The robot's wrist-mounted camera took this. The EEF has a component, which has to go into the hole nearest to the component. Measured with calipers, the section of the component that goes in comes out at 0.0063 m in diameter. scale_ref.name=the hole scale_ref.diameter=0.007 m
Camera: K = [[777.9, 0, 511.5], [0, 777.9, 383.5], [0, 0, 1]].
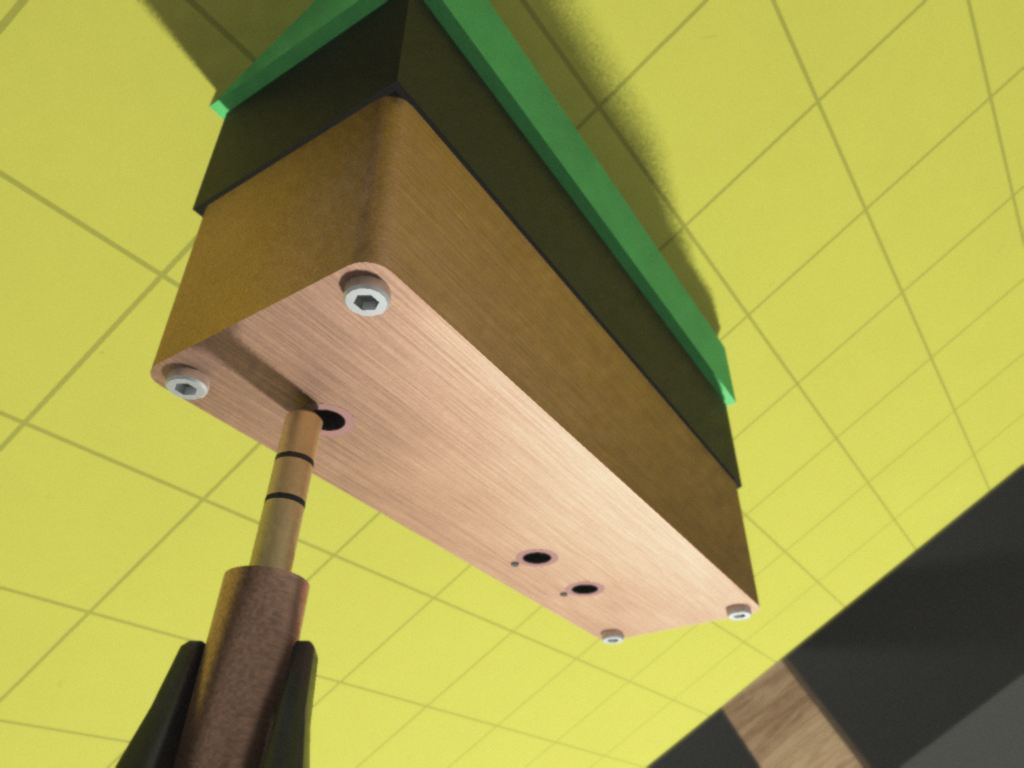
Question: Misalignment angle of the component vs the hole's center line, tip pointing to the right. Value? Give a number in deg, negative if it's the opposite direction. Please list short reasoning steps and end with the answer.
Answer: Tip at [305, 415]
50 mm back along its center line: [235, 723]
If it were straight, that would be at [247, 723]
The difference has a component of 12.6 px to the left
At about 7.66 px/mm, that's 12.6 / 7.66 = 1.6 mm
Its tail end leans asin(1.6 / 50) = 2° that way, so its tip points to the right
So: 2
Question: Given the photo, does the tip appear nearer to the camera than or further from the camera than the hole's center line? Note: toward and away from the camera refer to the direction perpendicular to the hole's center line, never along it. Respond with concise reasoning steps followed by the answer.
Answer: Tip at [305, 415], hole at [325, 420]
Gap along the axis ≈ 1.2 mm
Pushed straight in, it lands at [306, 410]
Its miss has a component of 6.8 px nearer to the camera
Scale that way ≈ 3.06 px/mm
Offset = 6.8 / 3.06 = 2.2 mm
So: nearer
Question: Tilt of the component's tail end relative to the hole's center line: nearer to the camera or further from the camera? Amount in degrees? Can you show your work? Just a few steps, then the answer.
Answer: If it were straight, the component would be seen about 58° from end-on
It's seen about 59° from end-on
Its tail end leans 59 - 58 = 1° further from the camera, so its tip points nearer to the camera
So: 1 degree further
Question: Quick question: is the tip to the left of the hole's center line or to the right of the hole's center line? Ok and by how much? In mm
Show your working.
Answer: Tip at [305, 415], hole at [325, 420]
Gap along the axis ≈ 1.2 mm
Pushed straight in, it lands at [306, 410]
Its miss has a component of 20.9 px to the left
Scale that way ≈ 5.85 px/mm
Offset = 20.9 / 5.85 = 3.6 mm
So: 3.6 mm left
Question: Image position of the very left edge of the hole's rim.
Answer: [305, 416]
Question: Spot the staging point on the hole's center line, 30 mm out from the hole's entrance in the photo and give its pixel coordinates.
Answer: [298, 582]
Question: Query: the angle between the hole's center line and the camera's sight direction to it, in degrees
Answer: 58
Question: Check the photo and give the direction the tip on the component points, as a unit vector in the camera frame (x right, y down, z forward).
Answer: [0.04, -0.81, 0.58]
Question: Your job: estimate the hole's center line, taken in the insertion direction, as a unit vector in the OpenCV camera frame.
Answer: [0.00, -0.81, 0.59]
